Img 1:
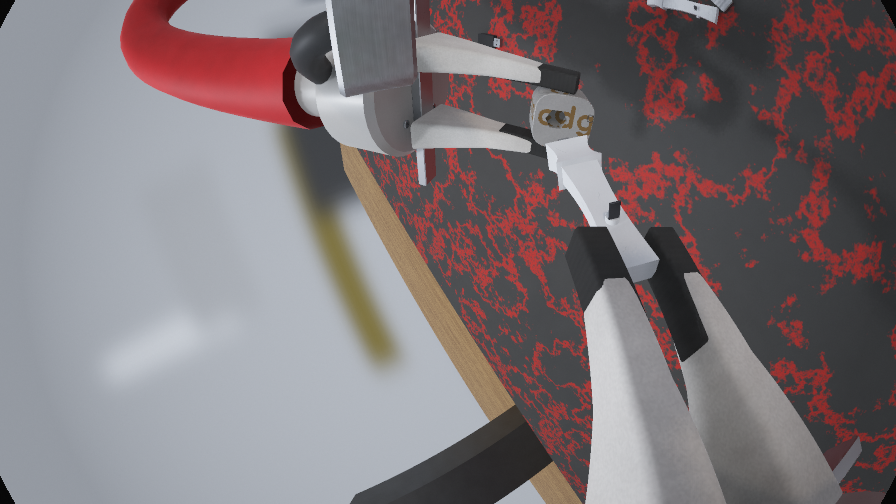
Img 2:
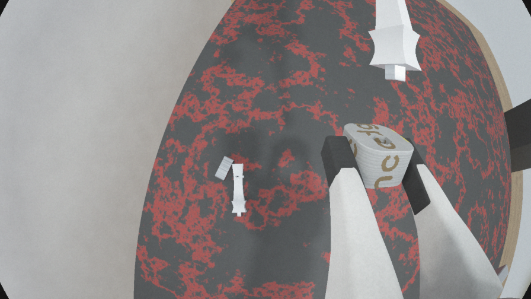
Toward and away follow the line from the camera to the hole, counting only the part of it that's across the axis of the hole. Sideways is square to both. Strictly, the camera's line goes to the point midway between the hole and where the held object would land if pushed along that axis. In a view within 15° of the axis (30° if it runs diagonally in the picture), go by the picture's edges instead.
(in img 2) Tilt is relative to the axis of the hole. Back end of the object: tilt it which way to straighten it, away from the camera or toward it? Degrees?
Toward the camera, 7°

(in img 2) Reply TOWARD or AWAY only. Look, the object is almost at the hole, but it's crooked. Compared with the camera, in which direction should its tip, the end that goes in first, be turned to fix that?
AWAY

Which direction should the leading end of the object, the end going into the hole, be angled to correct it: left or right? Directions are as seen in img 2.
left

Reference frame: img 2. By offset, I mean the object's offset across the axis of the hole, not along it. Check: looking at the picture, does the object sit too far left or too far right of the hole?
Too far right

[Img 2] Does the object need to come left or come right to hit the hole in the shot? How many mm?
Left, 1 mm

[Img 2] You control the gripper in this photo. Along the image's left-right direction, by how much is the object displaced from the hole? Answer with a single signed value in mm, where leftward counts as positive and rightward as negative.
-1 mm
